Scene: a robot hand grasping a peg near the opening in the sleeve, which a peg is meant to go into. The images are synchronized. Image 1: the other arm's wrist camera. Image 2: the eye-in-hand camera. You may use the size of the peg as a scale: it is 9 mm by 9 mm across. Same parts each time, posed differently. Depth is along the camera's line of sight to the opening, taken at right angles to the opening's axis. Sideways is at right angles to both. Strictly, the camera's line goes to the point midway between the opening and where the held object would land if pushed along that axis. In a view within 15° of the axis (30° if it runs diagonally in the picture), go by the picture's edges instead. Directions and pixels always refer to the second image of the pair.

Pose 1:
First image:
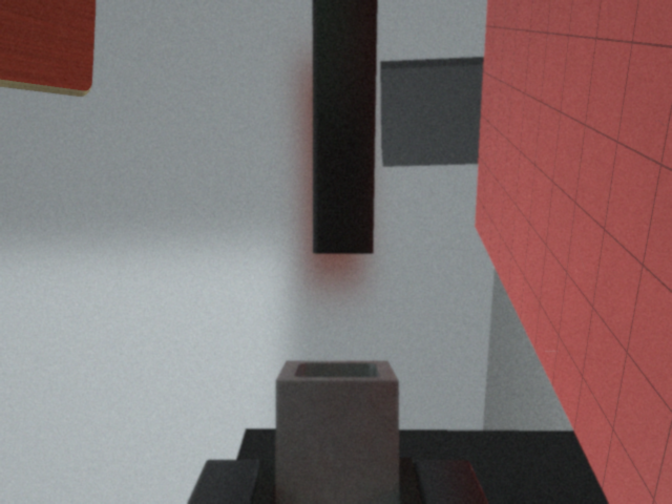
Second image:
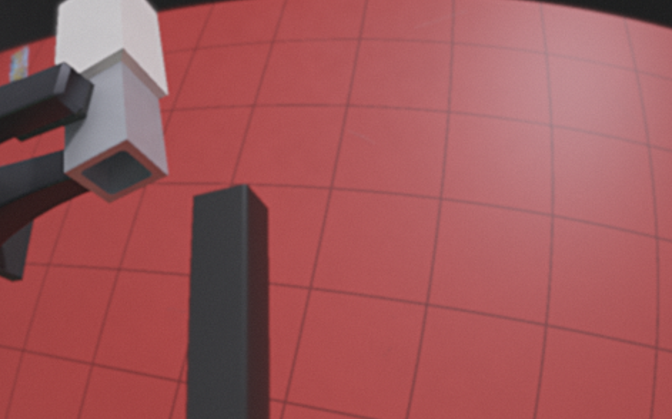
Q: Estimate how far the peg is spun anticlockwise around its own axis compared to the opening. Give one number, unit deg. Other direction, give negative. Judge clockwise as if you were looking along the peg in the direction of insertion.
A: 1

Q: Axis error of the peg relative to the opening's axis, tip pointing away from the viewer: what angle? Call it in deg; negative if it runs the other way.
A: -5

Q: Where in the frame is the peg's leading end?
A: x=231, y=202

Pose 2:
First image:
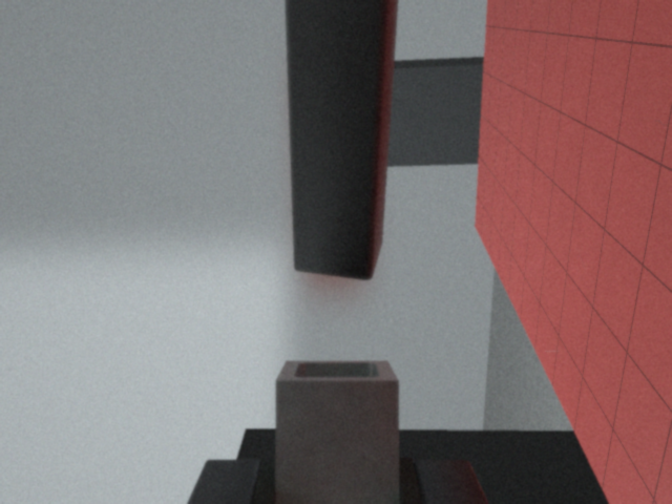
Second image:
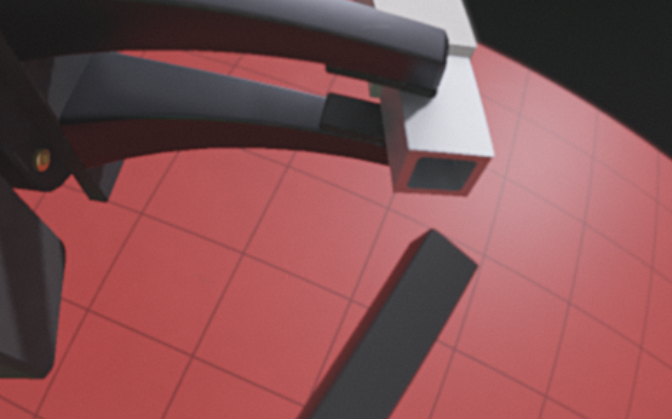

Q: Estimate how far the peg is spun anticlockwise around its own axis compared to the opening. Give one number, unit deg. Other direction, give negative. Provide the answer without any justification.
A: -12

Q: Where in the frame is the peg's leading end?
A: x=443, y=254

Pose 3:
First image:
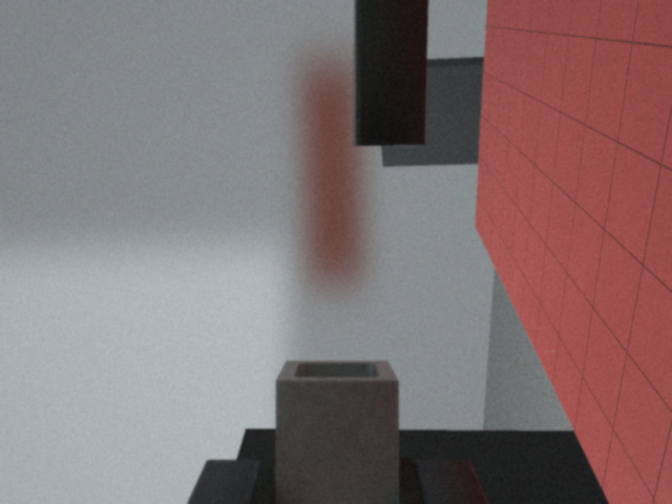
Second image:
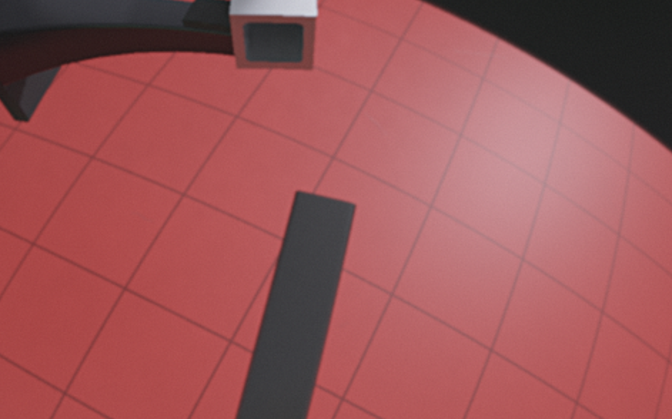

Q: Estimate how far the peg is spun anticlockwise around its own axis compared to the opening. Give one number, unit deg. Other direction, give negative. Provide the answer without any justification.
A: 0

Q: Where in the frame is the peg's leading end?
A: x=323, y=210

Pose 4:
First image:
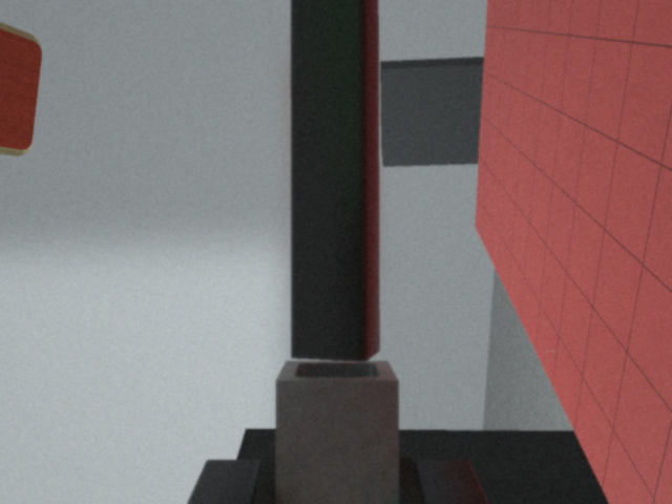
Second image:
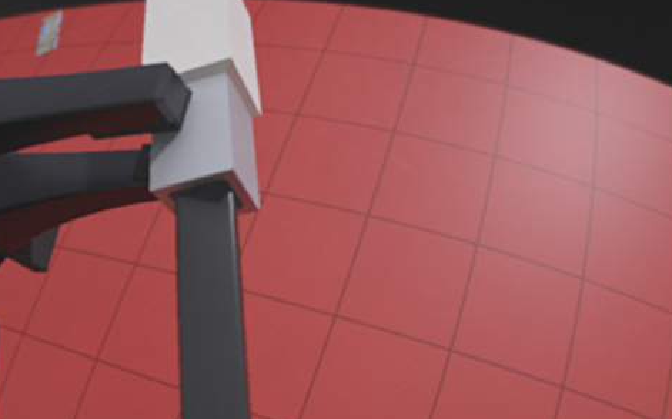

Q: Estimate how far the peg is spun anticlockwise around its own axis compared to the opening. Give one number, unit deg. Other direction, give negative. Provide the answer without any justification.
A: -15

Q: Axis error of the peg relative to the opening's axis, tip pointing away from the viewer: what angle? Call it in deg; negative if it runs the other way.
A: 0

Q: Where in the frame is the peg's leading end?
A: x=207, y=210

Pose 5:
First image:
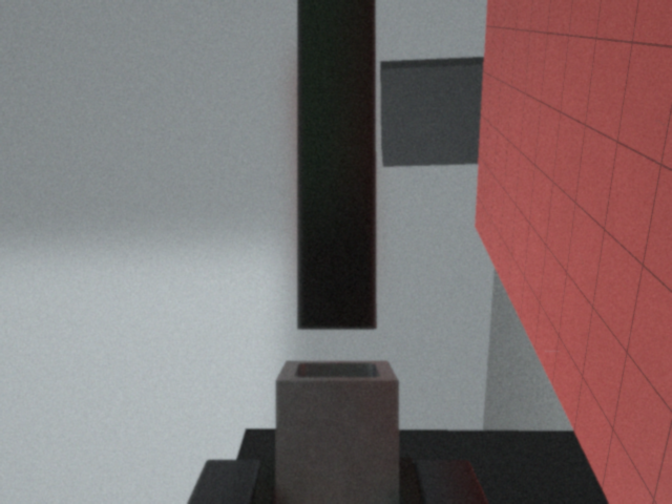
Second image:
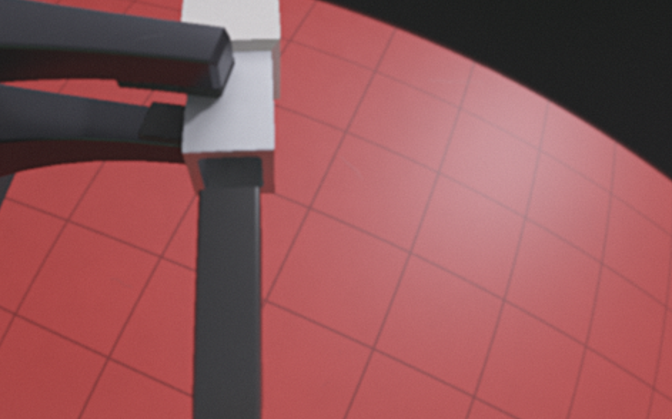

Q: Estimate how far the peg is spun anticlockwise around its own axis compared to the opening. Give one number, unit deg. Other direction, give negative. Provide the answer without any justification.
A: 0

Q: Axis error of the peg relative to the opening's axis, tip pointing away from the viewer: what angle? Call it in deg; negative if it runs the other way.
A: 0

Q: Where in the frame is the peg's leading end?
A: x=231, y=202
